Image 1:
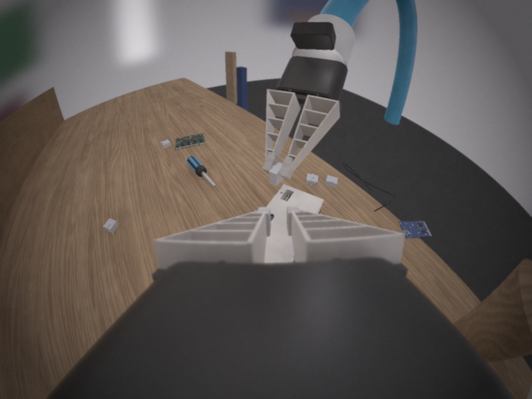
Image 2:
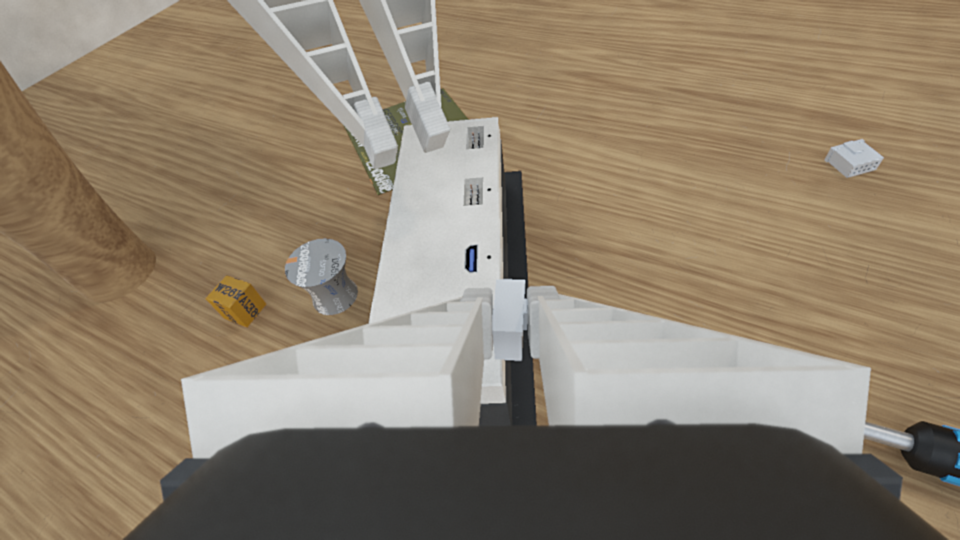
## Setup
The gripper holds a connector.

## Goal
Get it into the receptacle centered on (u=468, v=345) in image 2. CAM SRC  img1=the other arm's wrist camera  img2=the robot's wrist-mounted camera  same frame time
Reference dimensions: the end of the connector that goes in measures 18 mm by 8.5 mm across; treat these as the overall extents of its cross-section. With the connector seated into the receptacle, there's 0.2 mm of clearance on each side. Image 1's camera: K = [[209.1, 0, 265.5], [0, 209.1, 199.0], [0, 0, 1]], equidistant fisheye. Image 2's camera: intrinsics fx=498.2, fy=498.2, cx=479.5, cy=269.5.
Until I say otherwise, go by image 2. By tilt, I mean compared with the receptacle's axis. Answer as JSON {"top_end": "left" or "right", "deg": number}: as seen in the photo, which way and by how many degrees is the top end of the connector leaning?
{"top_end": "right", "deg": 3}

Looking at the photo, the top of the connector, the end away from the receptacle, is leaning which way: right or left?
right

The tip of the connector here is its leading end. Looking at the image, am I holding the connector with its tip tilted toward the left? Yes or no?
Yes

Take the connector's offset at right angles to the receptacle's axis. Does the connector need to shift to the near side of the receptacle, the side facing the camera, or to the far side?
far

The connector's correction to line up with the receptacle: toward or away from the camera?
Away

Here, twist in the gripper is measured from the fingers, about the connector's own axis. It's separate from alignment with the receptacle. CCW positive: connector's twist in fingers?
-5°

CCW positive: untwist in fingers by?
+5°

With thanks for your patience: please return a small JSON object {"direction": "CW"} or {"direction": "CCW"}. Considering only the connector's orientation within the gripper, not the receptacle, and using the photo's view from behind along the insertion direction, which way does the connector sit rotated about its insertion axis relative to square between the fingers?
{"direction": "CW"}

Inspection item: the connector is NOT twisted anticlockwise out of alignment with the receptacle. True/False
True

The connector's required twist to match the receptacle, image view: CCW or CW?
CCW

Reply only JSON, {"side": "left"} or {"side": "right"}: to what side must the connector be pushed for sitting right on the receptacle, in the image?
{"side": "left"}
